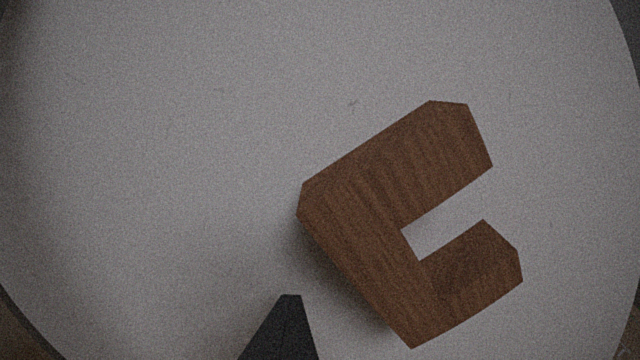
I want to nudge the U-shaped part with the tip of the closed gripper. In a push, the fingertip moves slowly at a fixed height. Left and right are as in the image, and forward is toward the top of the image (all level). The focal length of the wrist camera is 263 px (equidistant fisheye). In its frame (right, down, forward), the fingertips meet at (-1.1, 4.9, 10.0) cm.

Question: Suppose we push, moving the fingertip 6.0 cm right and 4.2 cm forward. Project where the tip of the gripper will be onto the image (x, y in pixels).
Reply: (453, 207)

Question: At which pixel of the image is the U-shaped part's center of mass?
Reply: (416, 245)

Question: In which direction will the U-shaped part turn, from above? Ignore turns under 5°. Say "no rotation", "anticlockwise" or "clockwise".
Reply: clockwise

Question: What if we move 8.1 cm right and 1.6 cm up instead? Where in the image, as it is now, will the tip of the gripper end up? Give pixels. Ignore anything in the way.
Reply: (487, 311)

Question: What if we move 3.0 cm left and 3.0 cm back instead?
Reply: (236, 337)

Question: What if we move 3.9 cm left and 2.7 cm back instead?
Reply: (217, 331)
